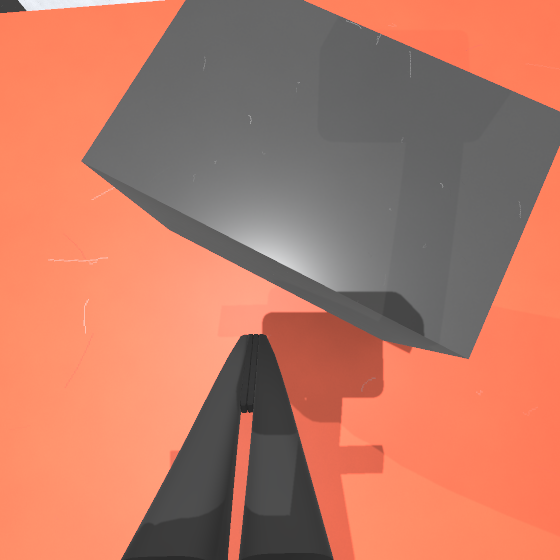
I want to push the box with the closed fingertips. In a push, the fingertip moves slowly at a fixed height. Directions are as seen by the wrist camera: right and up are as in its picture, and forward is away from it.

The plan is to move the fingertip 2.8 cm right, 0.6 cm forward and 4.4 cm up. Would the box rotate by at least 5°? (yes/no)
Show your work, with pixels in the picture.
The push goes from (253, 337) to (316, 239).
In the picture, it goes mostly up.
The center of mass is at (314, 189).
The push's line passes right of the center of mass.
Pushing up, right of the center of mass, turns it counterclockwise.
Answer: yes

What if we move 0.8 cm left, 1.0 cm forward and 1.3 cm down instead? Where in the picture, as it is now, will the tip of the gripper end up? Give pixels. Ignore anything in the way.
(239, 360)

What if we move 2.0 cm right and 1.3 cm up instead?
(299, 307)

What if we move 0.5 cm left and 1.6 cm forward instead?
(246, 331)

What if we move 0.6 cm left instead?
(239, 337)

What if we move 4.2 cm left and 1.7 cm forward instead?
(171, 330)
